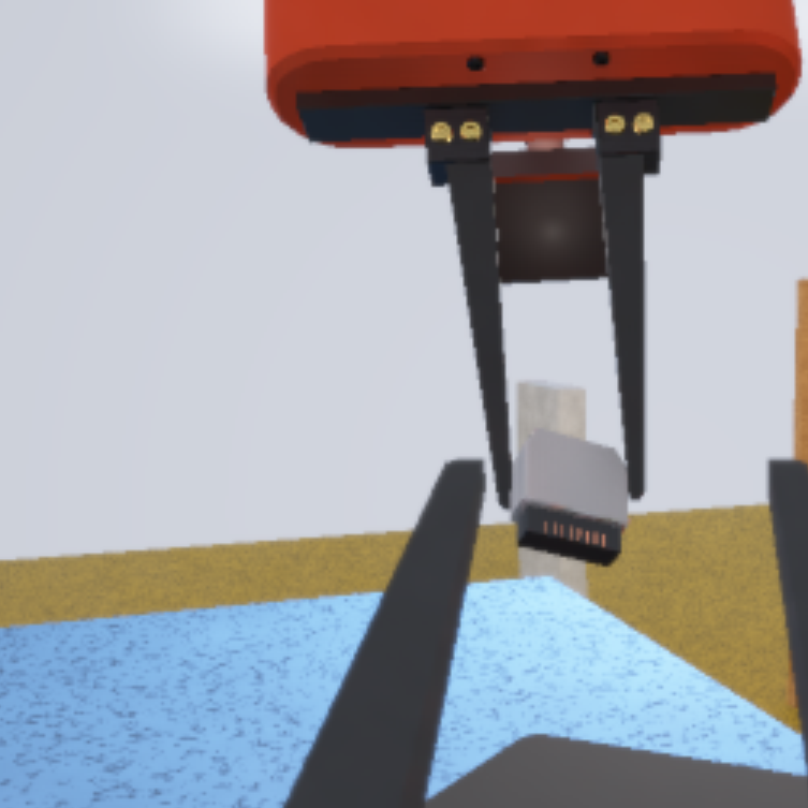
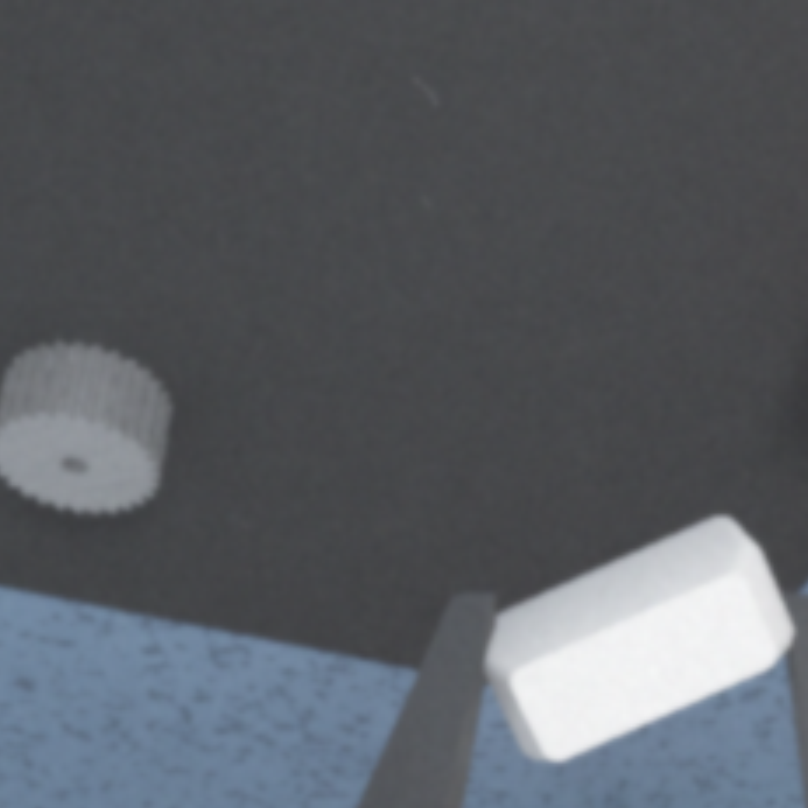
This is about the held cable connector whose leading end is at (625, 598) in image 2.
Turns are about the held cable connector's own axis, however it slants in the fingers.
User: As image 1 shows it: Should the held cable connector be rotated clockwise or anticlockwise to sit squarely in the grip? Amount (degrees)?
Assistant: anticlockwise, 24°
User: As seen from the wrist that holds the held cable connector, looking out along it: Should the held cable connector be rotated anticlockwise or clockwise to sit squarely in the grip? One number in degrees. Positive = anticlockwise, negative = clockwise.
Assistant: -24
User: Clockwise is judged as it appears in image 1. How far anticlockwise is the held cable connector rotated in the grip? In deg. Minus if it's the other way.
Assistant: -24
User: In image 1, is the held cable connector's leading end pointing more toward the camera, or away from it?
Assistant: toward
